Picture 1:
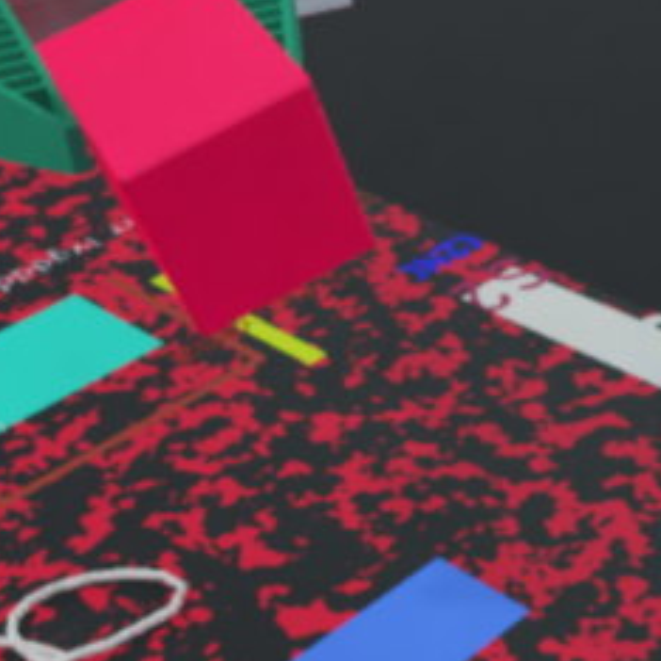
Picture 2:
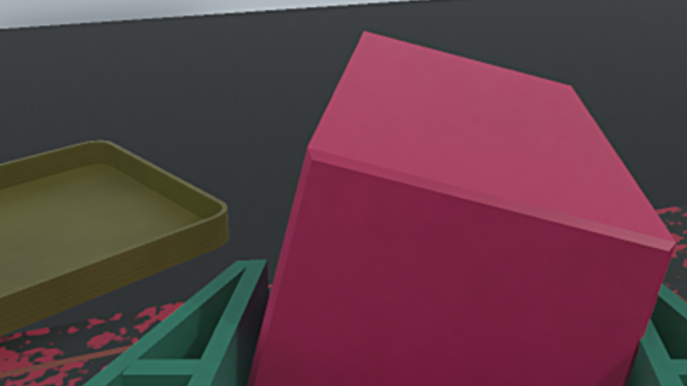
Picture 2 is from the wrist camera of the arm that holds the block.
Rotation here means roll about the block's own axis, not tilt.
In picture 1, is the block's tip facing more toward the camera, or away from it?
Toward
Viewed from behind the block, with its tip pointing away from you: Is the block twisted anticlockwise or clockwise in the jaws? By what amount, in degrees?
15 deg clockwise
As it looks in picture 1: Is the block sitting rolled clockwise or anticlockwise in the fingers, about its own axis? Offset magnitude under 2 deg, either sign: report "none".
Anticlockwise
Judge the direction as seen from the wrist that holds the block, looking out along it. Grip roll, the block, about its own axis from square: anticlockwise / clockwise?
Clockwise
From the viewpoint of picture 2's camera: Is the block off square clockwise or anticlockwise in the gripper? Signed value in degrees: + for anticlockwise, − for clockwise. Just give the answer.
-15
